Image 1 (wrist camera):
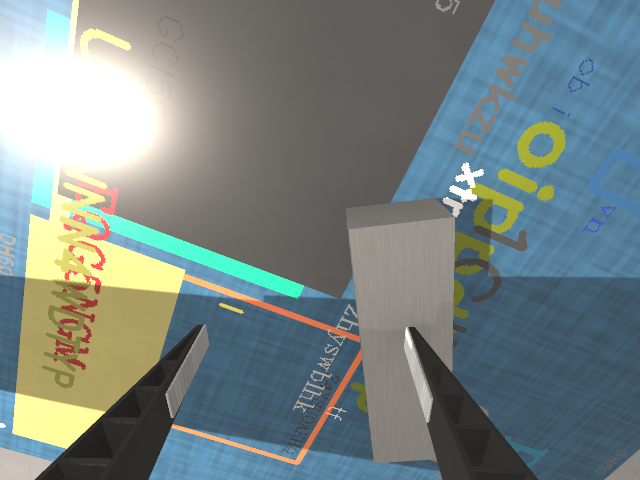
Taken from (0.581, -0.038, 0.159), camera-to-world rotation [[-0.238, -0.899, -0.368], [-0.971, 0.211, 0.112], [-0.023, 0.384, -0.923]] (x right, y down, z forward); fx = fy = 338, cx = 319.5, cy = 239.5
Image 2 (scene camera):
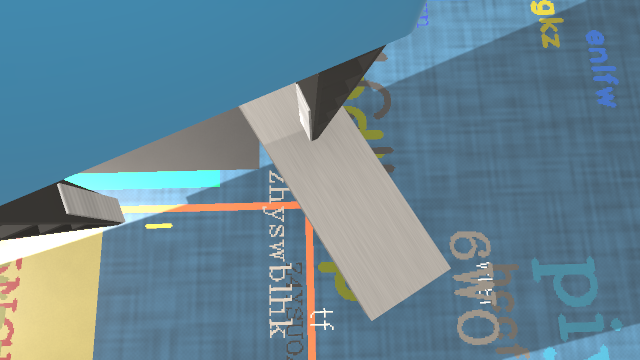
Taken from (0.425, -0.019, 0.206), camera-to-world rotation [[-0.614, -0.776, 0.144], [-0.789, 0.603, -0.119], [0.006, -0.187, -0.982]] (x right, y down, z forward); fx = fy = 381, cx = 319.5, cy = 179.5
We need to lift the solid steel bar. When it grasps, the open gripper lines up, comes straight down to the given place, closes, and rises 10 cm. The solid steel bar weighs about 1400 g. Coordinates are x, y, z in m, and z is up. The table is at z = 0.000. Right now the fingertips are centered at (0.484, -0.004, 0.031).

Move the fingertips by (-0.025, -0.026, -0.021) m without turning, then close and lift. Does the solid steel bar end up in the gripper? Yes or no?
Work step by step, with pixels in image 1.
Open fingertips: (281, 337) and (451, 340)
Their height above the table: 0.011 m
Way in: clear.
The fingers overlap it by 0.018 m from their tips.
Width at the pads: 0.043 m
Once gripped, the pads press on it head-on.
Weight: about 1400 g
Center of mass: (401, 342), 0.002 m horizontally from the middle of where it's gripped
The pads can hold that.
Answer: Yes

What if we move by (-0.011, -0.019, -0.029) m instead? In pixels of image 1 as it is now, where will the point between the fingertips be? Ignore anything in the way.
(347, 312)

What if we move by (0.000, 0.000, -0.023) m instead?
(308, 308)

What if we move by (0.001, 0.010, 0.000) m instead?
(283, 337)
